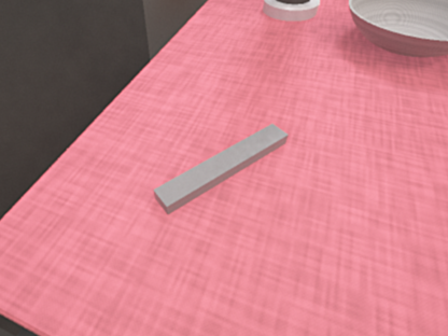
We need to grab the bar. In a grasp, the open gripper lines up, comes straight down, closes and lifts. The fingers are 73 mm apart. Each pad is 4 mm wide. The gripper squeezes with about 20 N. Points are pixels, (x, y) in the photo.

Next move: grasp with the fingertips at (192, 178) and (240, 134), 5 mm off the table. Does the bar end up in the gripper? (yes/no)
no
